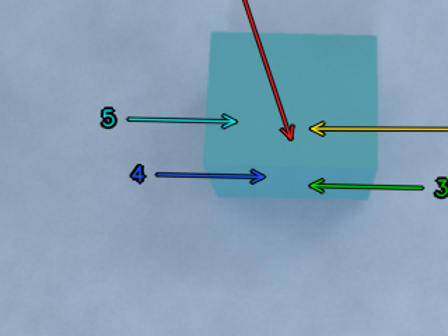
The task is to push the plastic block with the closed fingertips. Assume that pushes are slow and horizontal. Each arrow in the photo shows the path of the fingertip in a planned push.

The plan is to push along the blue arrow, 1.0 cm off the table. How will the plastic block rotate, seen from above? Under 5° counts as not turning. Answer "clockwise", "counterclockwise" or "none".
counterclockwise

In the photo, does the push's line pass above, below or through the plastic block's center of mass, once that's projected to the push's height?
Below it

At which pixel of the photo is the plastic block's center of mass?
(293, 120)
